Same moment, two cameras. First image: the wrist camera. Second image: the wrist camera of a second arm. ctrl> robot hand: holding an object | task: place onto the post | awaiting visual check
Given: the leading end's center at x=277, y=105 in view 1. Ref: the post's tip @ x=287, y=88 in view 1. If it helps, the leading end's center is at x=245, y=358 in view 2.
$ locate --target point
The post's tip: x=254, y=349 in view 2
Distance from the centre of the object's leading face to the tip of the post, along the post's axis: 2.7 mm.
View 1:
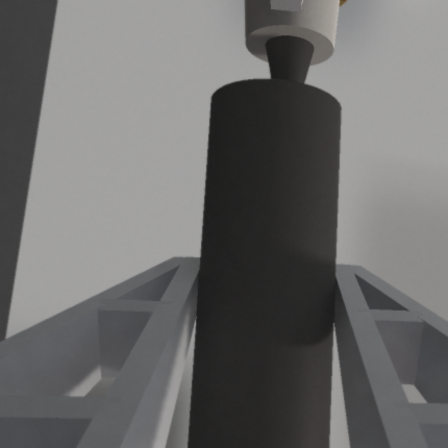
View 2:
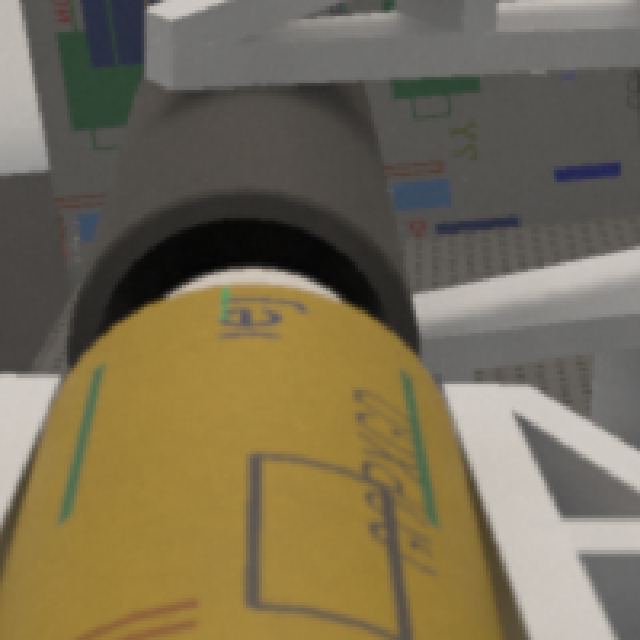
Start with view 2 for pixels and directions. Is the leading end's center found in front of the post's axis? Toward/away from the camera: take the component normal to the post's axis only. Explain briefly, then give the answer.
View 2: leading end at x=245, y=358, post at x=254, y=349
View 1: leading end at x=277, y=105, post at x=287, y=88
Let g be the gap along the axis, d the offset away from view 2's camera, and s the offset to the right in view 2
s ≈ -0.5 mm
In view 2 it looks -0.5 mm out along the axis: 0.35 g - 0.94 d - 0.01 s = -0.5
In view 1 it looks 2.7 mm out along the axis: 0.92 g - 0.39 s = 2.7
Solving: g = 2.7 mm, d = 1.6 mm
Final answer: no
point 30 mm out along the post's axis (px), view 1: x=278, y=273
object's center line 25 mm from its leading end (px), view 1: x=269, y=259
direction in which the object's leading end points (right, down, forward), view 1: [0.03, -0.99, 0.14]
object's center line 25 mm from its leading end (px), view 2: x=249, y=234
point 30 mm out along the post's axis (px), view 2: x=257, y=204
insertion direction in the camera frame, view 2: [0.11, 0.36, -0.93]
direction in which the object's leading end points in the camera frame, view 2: [0.11, 0.36, -0.93]
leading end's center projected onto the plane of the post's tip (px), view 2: x=245, y=375
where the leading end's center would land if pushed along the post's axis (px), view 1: x=277, y=89
